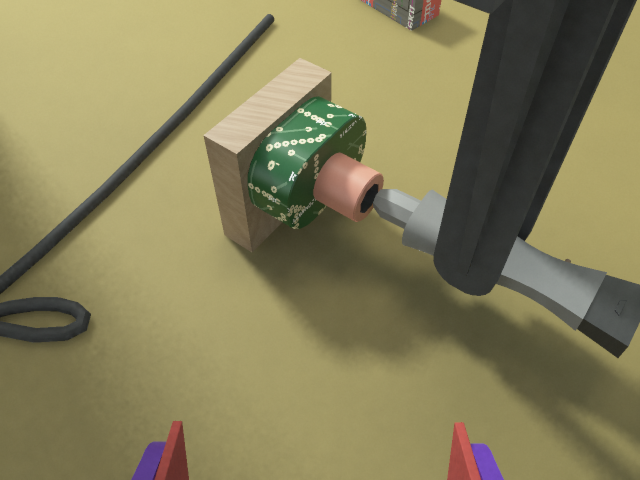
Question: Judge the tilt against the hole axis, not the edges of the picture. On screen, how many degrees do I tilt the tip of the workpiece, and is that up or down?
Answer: 2°, up
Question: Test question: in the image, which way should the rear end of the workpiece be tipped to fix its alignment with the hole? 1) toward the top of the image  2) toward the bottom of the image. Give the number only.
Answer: 2
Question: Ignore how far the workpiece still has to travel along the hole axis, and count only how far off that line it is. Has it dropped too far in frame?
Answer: No
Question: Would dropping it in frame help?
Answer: Yes
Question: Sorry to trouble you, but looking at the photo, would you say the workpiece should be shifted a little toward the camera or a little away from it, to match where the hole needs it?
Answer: toward
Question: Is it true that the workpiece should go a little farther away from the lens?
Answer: No
